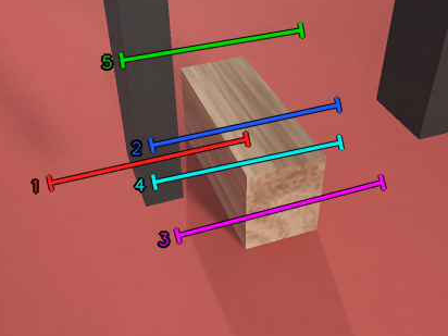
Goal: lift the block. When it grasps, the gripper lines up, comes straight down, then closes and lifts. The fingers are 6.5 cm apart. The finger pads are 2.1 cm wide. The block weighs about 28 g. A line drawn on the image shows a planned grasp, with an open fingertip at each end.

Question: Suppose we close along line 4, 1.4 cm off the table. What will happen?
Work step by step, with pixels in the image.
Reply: Open fingertips: (154, 182) and (340, 142)
Way in: clear.
The fingers overlap it by 1.6 cm from their tips.
Width at the pads: 2.4 cm
Once gripped, the pads press on it head-on.
Weight: about 28 g
Center of mass: (244, 143), 0.8 cm horizontally from the middle of where it's gripped
The pads can hold that.
Answer: It's held firmly, and lifts cleanly.
